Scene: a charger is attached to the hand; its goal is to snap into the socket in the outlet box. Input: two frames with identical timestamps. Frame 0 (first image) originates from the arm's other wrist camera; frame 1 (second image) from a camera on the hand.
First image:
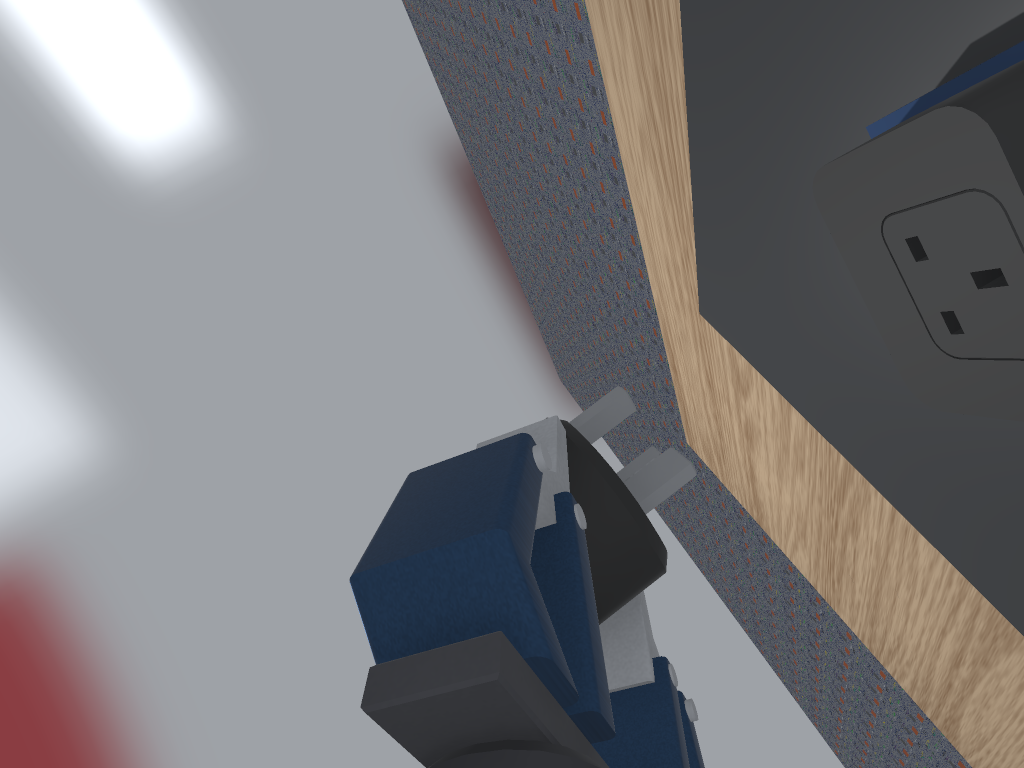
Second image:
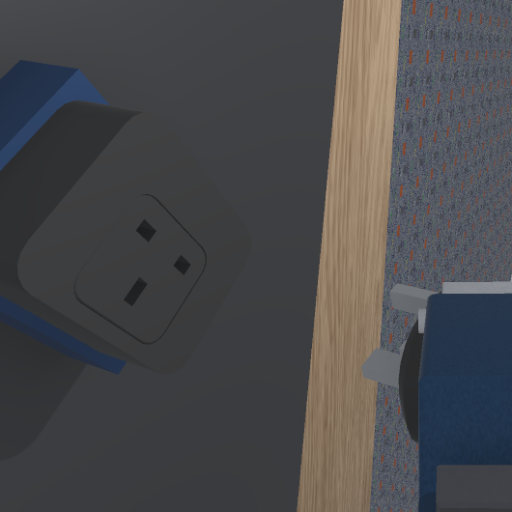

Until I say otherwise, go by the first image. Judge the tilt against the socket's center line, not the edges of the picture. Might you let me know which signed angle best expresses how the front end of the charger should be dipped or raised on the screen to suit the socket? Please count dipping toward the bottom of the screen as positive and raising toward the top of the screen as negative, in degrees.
+7°
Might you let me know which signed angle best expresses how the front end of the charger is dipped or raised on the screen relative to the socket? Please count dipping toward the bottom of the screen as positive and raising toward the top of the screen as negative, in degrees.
-7°
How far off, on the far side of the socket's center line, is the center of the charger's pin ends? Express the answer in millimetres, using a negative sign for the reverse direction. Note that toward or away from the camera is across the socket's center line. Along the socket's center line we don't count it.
-1.6
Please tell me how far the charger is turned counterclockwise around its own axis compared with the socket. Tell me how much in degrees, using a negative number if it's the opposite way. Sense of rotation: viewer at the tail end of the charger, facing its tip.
-24
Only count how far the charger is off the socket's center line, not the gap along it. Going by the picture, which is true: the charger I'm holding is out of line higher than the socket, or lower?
higher
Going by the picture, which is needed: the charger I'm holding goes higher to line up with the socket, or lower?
lower
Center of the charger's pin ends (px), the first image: (666, 444)
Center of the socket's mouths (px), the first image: (963, 282)
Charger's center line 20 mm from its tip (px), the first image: (600, 495)
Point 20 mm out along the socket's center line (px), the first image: (896, 321)
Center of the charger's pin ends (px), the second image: (382, 344)
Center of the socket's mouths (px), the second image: (149, 272)
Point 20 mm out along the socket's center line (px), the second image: (197, 286)
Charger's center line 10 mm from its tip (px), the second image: (412, 353)
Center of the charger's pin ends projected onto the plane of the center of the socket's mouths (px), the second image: (151, 278)
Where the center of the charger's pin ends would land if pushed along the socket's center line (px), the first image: (962, 273)
